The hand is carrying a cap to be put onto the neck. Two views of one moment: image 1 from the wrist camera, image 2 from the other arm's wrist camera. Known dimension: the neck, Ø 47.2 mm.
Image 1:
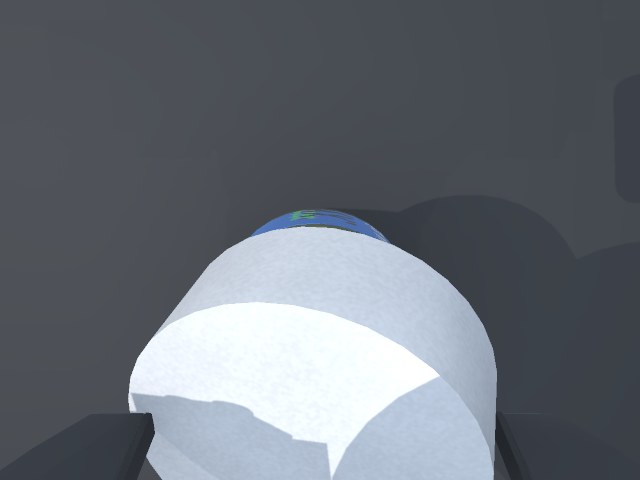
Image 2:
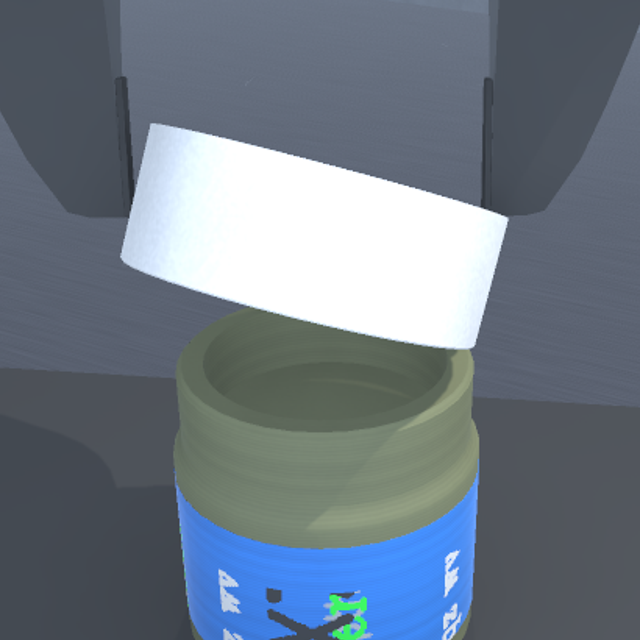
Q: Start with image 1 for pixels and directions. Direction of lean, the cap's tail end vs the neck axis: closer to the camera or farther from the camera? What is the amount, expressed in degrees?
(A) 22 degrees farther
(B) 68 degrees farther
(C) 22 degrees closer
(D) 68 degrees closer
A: A
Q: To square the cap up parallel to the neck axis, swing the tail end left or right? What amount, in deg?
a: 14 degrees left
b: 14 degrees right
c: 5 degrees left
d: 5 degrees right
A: b
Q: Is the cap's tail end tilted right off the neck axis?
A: no
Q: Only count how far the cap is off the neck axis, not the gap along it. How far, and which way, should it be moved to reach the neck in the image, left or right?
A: 3.4 mm left
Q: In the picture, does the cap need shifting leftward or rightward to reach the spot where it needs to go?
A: It needs shifting leftward.
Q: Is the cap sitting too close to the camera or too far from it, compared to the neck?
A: Too close
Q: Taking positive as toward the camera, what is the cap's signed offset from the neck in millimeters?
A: +5.1 mm
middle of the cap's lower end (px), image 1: [332, 364]
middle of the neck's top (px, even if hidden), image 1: [313, 367]
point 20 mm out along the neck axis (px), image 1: [311, 412]
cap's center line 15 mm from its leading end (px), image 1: [308, 431]
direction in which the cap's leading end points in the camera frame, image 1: [0.26, -0.50, 0.83]
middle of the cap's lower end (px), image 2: [300, 302]
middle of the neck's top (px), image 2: [326, 356]
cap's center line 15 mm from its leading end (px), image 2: [325, 204]
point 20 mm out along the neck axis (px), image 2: [323, 239]
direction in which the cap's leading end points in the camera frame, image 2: [-0.25, 0.96, 0.11]
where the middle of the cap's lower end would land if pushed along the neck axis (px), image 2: [303, 372]
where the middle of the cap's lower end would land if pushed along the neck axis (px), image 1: [332, 341]
